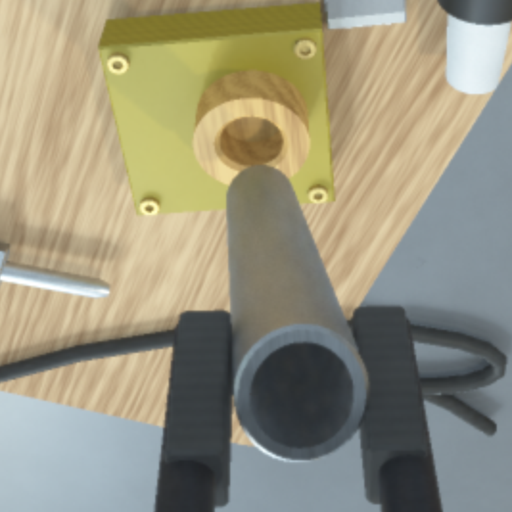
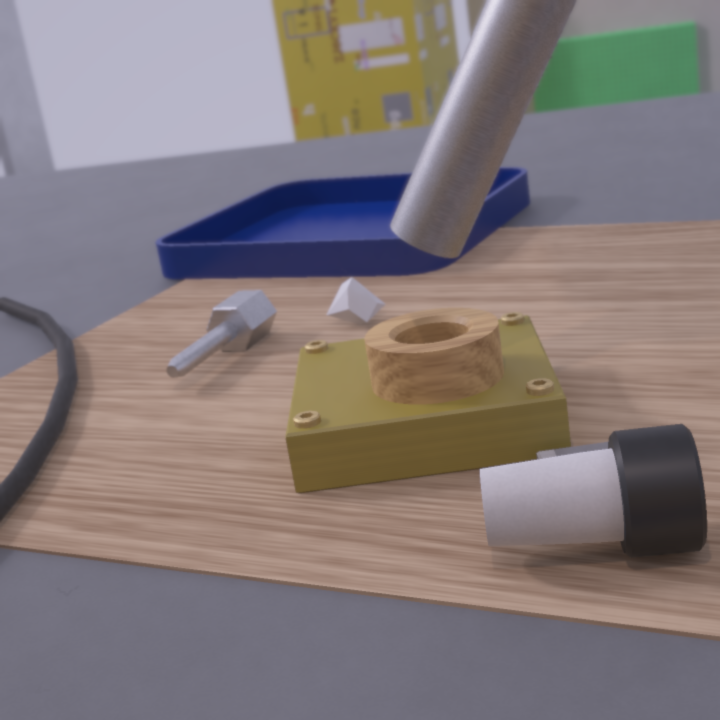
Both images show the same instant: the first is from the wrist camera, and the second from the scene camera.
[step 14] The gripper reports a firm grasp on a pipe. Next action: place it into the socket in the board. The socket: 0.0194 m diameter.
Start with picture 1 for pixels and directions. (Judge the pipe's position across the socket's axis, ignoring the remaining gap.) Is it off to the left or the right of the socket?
right
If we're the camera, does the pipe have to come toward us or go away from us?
away from us
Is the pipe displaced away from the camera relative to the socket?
No
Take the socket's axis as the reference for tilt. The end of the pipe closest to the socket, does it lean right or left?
It leans left.
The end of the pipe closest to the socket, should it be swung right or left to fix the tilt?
It should be swung right.
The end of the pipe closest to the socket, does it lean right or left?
It leans left.
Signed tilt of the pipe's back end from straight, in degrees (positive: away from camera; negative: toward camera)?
-31°
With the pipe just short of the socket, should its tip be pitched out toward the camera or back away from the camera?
Out toward the camera
